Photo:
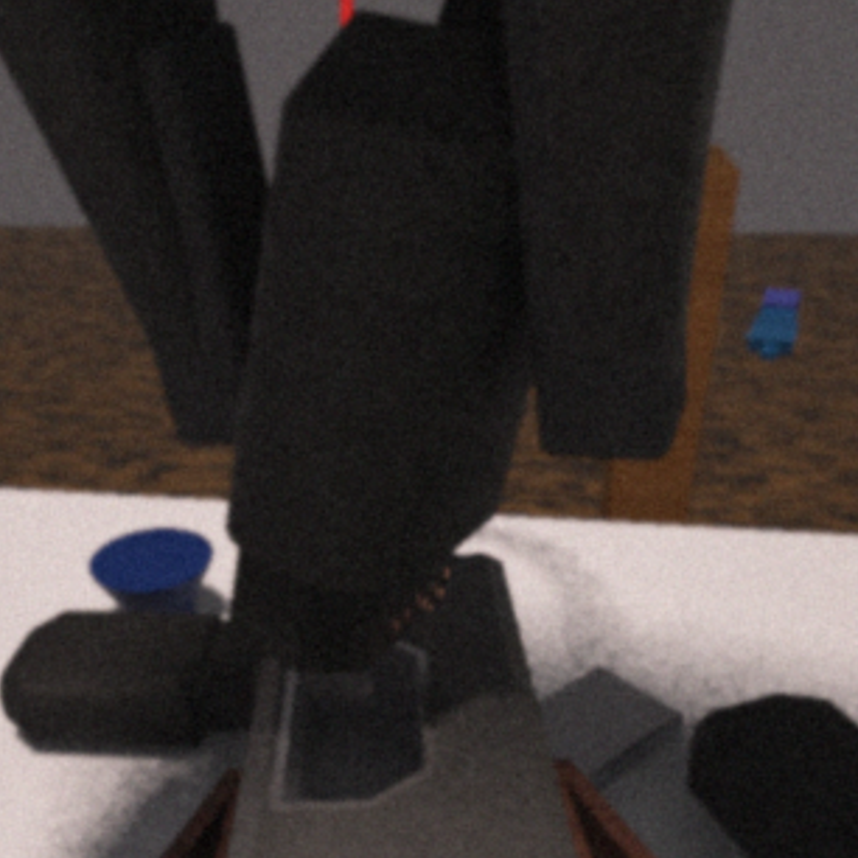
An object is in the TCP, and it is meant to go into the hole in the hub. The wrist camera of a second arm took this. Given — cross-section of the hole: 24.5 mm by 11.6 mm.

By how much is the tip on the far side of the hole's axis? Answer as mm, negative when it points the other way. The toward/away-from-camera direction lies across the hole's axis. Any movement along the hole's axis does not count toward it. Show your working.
Tip at (351,611), hole at (356,708)
Gap along the axis ≈ 7.2 mm
Pushed straight in, it lands at (355,678)
Its miss has a component of 30.1 px to the far side
Scale that way ≈ 6.32 px/mm
Offset = 30.1 / 6.32 = 4.8 mm
=> 4.8
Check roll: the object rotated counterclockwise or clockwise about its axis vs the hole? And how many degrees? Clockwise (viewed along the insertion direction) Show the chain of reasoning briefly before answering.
Across its tip, its midline runs from (299,589) to (406,635)
Matched to the hole, that would run from (290,601) to (412,621)
So it's rolled about 27° clockwise
=> 27° clockwise
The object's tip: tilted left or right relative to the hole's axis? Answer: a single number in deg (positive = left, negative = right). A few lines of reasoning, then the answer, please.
Tip at (351,611)
30 mm back along its center line: (421,276)
If it were straight, that would be at (332,270)
The difference has a component of 89.3 px right
At about 13.15 px/mm, that's 89.3 / 13.15 = 6.8 mm
Its tail end leans asin(6.8 / 30) = 13° that way, so its tip points left
=> 13
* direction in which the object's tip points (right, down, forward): [-0.19, 0.87, 0.46]
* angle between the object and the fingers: 21°
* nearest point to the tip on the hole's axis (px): (352,639)
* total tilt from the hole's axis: 13°
